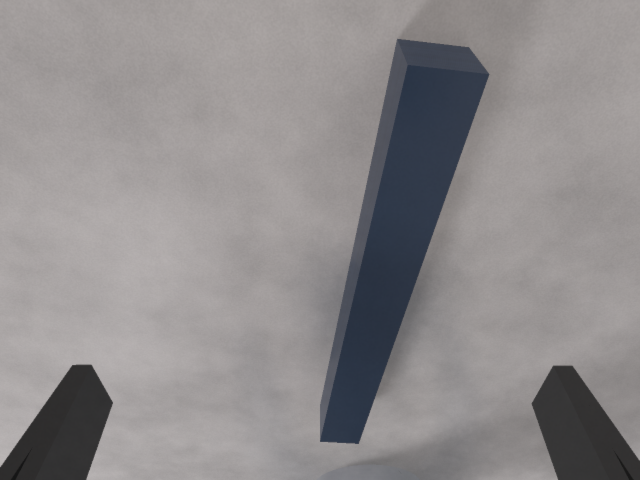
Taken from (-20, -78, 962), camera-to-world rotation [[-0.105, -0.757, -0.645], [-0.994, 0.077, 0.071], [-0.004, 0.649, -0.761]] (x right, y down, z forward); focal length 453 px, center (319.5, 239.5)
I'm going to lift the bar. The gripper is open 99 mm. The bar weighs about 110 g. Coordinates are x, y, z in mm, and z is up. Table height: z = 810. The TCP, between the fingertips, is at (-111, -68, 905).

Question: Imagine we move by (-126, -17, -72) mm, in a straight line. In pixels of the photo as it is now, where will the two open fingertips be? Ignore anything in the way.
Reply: (283, 392) and (472, 392)

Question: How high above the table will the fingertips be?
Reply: 23 mm

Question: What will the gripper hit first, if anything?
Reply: Nothing

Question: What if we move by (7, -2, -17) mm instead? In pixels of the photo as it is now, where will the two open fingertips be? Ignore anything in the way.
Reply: (124, 308) and (530, 308)

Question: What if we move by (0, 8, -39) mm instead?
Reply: (124, 267) and (463, 267)

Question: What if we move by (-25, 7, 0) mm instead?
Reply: (116, 438) and (494, 439)
